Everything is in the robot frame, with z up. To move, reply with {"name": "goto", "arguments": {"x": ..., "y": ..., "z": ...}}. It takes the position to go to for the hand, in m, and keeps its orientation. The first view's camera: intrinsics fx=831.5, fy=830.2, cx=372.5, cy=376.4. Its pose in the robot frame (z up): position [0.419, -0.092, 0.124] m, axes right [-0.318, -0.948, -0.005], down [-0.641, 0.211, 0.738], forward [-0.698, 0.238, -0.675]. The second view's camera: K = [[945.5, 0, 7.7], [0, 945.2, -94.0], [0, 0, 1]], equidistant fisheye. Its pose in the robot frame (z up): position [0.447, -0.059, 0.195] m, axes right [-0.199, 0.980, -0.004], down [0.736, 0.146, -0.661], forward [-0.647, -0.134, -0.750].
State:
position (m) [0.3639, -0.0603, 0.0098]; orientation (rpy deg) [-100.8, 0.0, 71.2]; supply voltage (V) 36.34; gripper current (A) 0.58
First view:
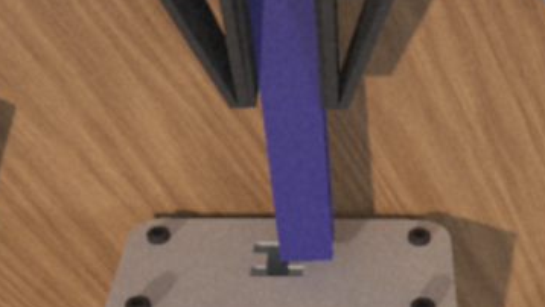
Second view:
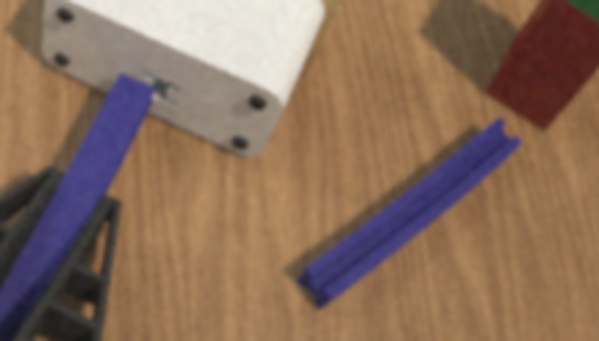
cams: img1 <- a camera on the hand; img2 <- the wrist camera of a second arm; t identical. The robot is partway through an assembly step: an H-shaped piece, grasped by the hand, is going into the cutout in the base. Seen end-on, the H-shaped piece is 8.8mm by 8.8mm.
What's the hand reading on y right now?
-0.0603
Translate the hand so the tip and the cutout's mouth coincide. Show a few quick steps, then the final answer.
Now at [0.3639, -0.0603, 0.0098]
Move by [0.0010, 0.0050, 0.0024]
x: 0.3639 + 0.0010 = 0.3649
y: -0.0603 + 0.0050 = -0.0553
z: 0.0098 + 0.0024 = 0.0122
=> {"name": "goto", "arguments": {"x": 0.3649, "y": -0.0553, "z": 0.0122}}
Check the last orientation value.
[-100.8, 0.0, 71.2]
